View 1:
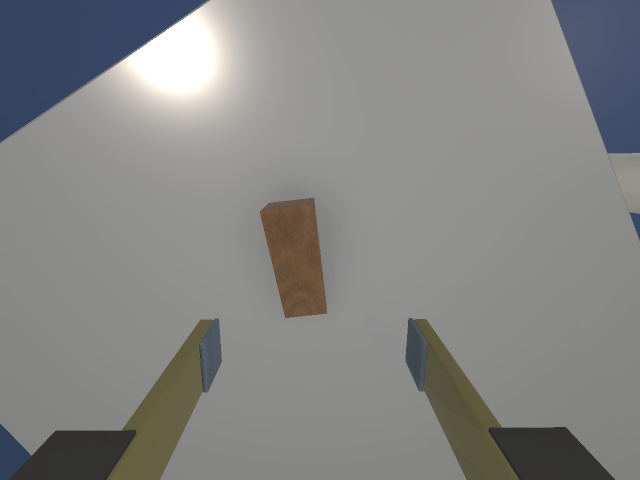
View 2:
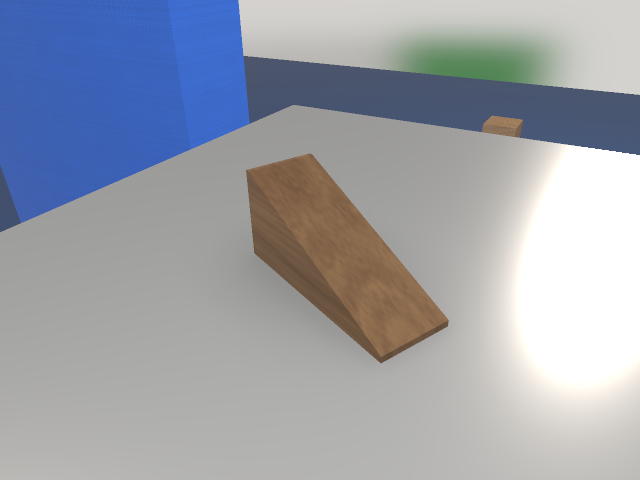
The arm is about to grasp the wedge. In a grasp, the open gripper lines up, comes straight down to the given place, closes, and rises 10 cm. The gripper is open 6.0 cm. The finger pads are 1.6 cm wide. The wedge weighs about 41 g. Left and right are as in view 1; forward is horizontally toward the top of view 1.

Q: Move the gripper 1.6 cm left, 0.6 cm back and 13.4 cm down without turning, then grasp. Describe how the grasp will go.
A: It's held firmly, and lifts cleanly.

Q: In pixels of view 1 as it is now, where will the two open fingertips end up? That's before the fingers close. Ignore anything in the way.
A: (249, 249) and (333, 249)

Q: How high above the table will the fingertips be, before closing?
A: 1.2 cm

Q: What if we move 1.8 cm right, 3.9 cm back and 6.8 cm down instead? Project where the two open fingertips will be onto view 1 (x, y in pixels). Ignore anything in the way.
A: (293, 339) and (402, 338)

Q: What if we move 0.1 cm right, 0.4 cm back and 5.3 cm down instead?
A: (254, 289) and (380, 289)

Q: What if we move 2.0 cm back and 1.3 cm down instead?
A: (233, 369) and (394, 369)

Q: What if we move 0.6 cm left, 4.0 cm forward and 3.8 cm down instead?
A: (225, 201) and (373, 202)

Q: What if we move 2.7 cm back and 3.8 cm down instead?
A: (247, 350) and (380, 349)

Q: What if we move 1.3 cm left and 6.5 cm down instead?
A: (229, 273) and (346, 273)

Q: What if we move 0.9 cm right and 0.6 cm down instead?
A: (252, 331) and (428, 330)

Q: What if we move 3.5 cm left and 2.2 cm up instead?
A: (58, 385) and (292, 384)
